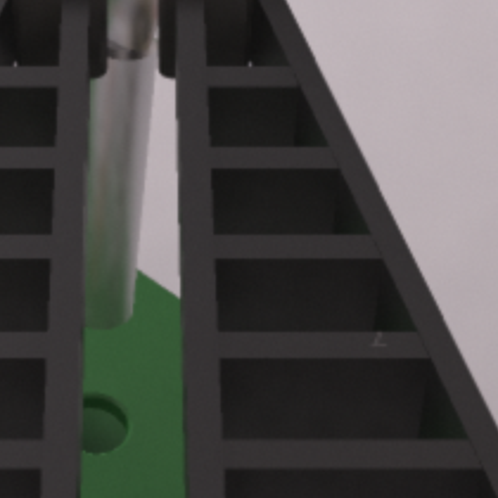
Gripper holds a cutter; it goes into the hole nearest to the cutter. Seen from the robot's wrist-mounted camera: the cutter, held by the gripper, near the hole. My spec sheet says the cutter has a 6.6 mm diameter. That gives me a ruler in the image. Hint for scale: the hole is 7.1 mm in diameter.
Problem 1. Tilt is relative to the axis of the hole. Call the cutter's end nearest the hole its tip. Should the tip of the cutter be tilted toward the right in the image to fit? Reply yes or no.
no
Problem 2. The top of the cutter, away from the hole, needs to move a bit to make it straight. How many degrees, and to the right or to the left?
3.2° to the right
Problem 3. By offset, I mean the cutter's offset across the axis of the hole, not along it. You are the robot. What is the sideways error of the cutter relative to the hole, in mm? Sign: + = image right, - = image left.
-1.2 mm
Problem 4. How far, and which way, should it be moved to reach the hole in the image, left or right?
1.2 mm right
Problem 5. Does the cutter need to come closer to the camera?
Yes.
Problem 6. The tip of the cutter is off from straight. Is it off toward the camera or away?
toward
